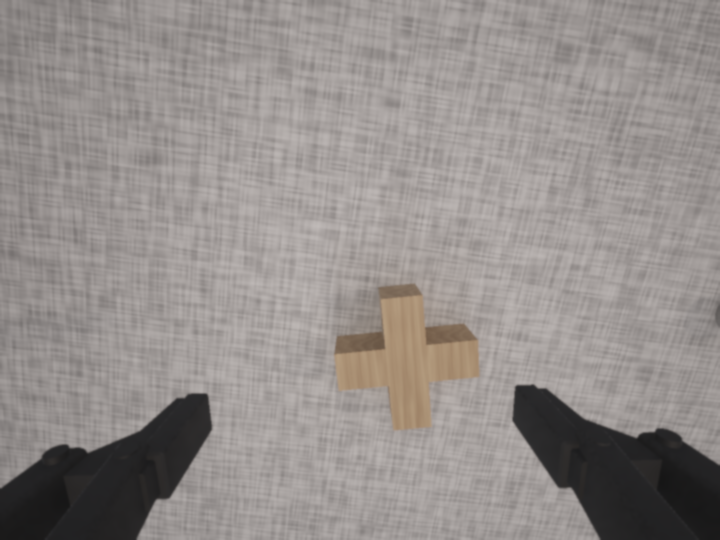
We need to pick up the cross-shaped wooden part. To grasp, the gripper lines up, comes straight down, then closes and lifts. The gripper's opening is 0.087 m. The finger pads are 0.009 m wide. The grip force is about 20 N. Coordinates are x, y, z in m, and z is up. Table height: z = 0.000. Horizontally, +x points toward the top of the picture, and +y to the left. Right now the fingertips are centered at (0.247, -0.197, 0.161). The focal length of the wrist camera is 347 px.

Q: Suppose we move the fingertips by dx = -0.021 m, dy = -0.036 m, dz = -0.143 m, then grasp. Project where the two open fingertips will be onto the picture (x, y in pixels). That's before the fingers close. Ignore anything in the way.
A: (348, 313) and (471, 310)

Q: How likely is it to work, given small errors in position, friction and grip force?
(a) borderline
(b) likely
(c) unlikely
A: b

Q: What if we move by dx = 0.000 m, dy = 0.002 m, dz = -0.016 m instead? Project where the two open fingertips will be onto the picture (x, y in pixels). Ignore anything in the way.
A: (224, 382) and (485, 375)
